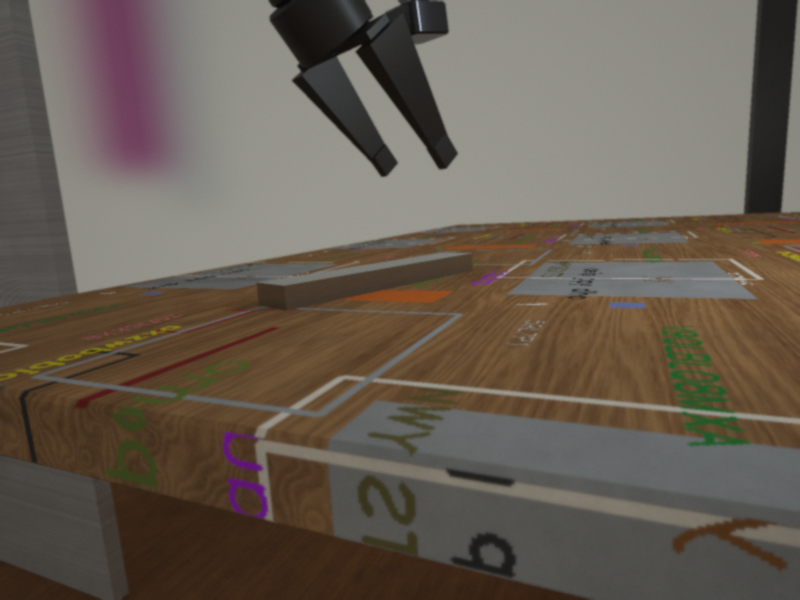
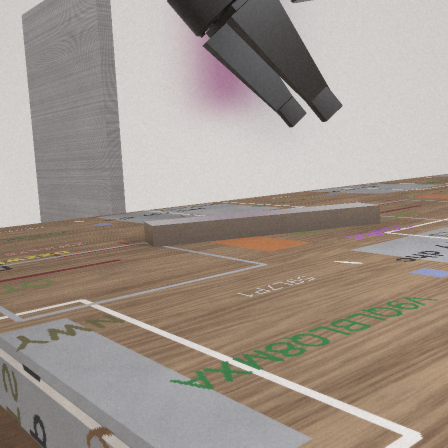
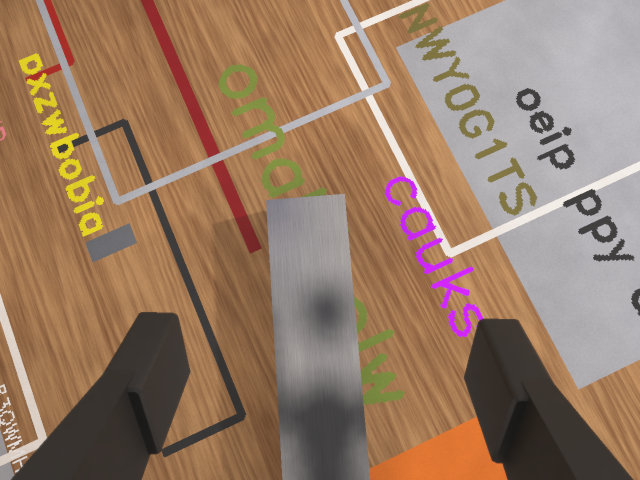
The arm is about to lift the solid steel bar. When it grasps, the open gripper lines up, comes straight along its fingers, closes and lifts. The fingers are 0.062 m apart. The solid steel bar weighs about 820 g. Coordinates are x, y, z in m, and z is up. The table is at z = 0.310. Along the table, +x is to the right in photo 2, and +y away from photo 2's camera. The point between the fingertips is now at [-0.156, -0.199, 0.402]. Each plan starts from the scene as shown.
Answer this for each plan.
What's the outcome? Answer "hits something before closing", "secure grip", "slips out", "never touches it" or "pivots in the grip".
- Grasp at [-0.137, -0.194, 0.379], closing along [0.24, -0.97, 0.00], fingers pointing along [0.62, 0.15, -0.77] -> never touches it
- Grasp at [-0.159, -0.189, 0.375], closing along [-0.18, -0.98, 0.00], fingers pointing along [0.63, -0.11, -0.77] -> never touches it
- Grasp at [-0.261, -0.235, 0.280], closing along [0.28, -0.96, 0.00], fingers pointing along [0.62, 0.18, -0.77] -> hits something before closing
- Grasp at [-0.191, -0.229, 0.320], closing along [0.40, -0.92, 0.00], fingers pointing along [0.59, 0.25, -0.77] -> hits something before closing
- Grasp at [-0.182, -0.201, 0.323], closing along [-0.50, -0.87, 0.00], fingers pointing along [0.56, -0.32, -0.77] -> hits something before closing
